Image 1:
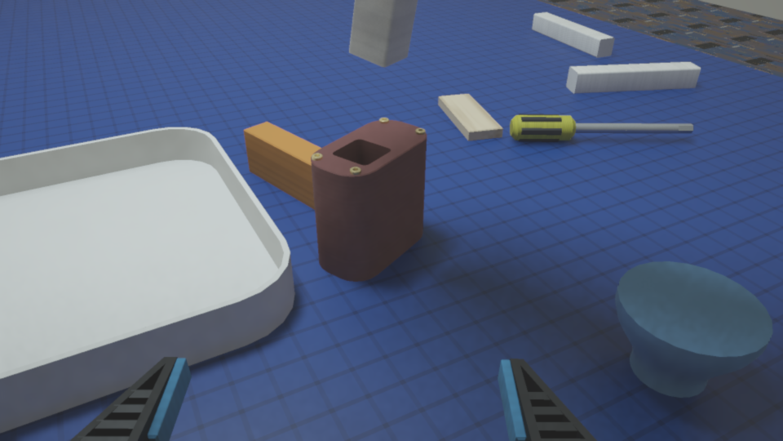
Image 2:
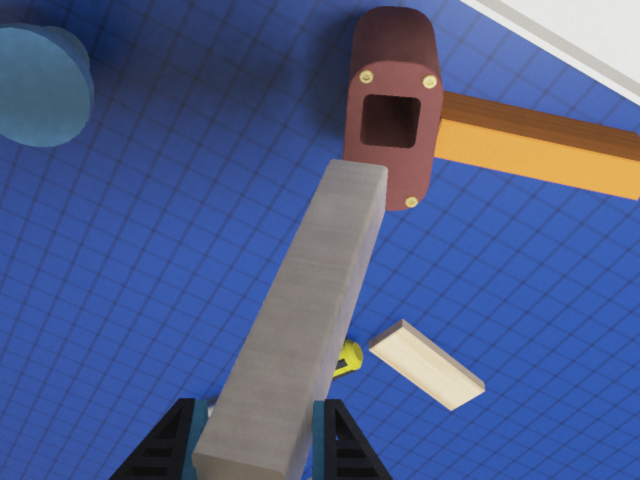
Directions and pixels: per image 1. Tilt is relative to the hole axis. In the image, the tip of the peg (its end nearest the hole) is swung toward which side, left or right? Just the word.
left
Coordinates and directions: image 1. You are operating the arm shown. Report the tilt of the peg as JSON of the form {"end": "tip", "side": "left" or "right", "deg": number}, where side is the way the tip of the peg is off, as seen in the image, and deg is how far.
{"end": "tip", "side": "left", "deg": 8.5}
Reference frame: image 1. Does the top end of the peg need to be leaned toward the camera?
No
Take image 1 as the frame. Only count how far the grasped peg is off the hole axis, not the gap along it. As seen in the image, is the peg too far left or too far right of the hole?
Too far right
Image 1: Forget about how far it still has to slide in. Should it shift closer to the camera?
No
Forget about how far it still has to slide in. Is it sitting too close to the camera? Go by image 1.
Yes
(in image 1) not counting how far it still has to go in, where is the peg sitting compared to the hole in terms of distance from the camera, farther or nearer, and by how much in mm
nearer, 6.4 mm
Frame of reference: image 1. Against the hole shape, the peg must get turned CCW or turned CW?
CW
